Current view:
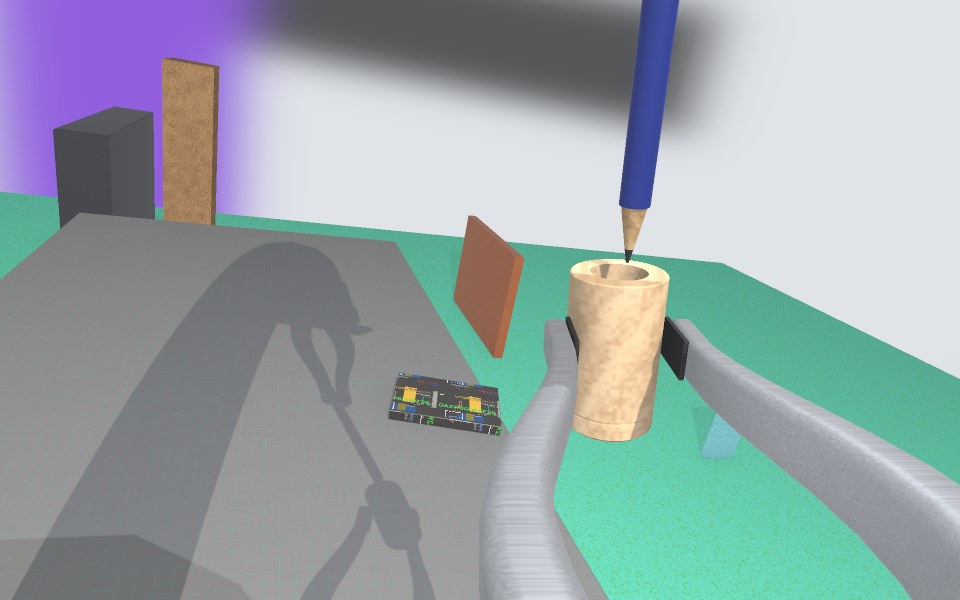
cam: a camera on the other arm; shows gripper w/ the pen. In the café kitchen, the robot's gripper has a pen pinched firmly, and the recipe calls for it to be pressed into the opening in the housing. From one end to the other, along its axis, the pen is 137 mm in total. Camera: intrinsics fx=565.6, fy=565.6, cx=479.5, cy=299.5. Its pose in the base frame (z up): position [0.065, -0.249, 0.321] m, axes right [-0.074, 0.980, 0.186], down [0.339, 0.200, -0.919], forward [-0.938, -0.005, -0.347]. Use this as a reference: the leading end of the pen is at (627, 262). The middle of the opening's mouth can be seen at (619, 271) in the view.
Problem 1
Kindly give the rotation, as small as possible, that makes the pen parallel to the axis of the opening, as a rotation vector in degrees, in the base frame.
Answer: [0, -6, -1]
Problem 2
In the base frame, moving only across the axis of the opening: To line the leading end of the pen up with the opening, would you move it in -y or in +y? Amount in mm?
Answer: 1.9 mm -y
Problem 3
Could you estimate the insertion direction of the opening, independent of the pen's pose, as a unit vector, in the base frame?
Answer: [0.00, 0.18, -0.98]
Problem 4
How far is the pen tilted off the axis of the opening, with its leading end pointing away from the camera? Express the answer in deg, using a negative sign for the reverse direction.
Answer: 6
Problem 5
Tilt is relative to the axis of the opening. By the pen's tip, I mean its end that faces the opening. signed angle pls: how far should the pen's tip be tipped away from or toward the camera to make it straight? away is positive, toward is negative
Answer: -6°
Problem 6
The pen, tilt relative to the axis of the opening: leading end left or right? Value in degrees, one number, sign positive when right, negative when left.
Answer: -2
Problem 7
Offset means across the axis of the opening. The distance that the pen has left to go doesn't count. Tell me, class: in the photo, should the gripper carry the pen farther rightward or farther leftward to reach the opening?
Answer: It should carry it farther leftward.
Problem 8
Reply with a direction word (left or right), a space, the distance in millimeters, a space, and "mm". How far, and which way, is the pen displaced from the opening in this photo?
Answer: right 1.9 mm
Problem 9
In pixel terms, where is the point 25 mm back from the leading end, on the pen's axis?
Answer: (639, 169)
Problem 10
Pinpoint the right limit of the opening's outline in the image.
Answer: (648, 274)
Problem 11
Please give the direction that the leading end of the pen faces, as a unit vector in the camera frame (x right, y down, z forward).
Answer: [0.00, 0.90, 0.44]
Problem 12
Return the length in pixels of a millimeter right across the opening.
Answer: 3.8
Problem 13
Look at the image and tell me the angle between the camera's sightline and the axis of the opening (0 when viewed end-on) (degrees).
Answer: 73
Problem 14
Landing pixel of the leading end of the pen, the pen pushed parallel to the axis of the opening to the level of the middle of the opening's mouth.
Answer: (626, 272)
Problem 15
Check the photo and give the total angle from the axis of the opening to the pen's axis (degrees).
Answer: 7
